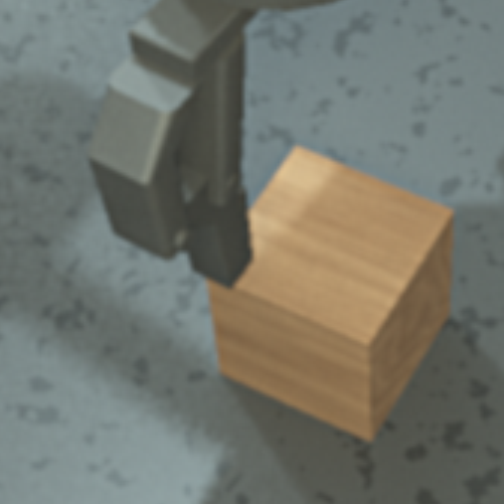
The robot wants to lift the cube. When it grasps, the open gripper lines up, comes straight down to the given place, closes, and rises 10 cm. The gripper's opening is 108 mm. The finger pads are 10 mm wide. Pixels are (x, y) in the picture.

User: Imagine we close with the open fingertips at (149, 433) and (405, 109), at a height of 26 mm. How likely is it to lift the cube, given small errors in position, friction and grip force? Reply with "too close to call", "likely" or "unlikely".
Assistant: likely
